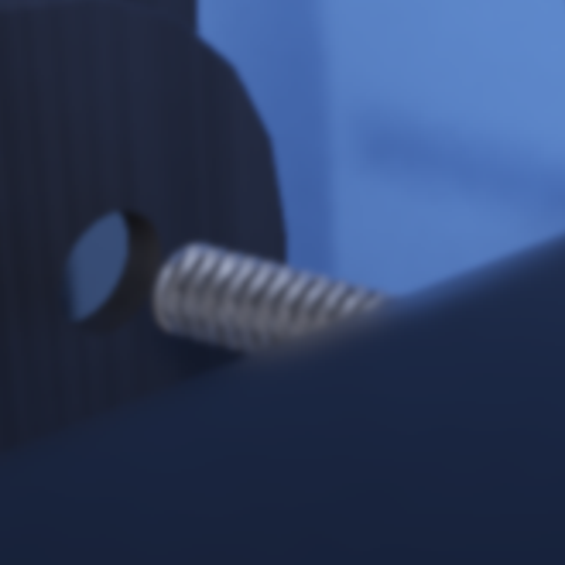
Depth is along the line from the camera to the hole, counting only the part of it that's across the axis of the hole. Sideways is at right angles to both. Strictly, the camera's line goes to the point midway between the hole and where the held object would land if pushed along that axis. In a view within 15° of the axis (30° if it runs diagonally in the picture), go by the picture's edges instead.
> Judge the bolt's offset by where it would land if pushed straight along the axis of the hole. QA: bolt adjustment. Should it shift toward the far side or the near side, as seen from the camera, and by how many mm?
Near side, 2 mm
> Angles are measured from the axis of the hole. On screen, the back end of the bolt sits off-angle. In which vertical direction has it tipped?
Up
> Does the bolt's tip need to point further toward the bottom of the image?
No
